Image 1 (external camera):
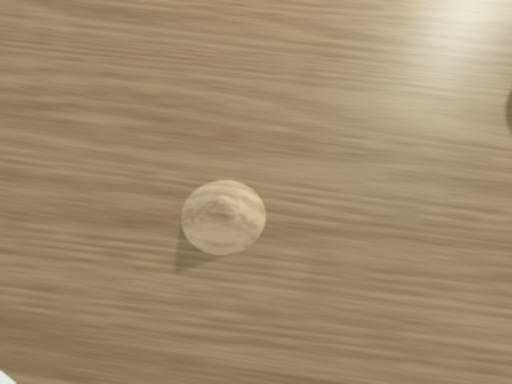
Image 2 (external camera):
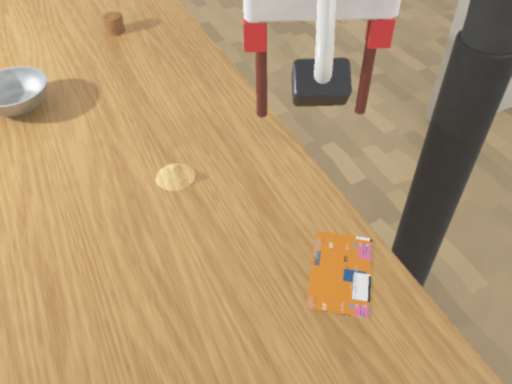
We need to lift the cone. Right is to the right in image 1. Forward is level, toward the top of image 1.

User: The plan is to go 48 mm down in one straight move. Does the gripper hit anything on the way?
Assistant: Yes
